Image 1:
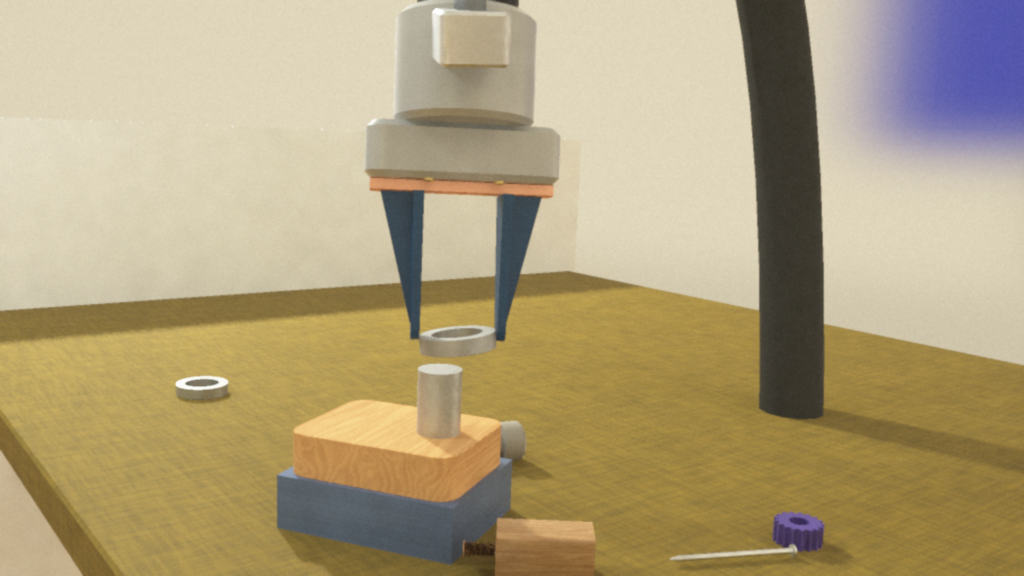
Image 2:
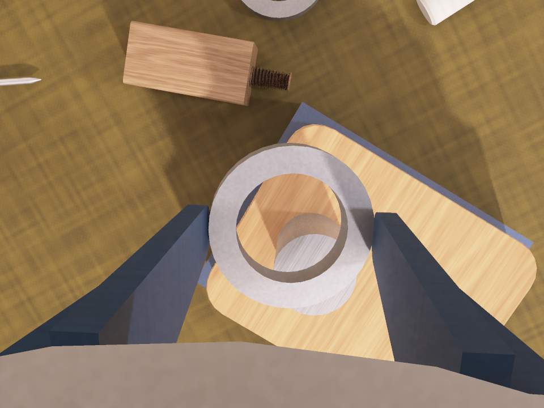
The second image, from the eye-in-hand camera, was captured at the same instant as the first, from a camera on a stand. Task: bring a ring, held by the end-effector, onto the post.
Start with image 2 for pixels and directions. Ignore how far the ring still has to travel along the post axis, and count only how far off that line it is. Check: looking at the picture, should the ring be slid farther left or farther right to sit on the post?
Farther right
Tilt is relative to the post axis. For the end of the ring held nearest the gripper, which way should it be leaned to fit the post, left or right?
left
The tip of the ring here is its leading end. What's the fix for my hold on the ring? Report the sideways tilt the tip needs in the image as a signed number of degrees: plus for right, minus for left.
6°
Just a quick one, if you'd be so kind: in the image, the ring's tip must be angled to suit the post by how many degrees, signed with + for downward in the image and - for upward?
+2°
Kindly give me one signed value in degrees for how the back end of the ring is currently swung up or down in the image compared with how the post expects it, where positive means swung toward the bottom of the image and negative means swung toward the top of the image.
+2°
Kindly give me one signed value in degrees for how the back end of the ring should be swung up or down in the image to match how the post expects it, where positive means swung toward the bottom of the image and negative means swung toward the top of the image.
-2°
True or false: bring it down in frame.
True
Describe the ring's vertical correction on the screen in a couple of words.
Move it down
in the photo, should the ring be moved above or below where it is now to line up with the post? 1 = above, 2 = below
2
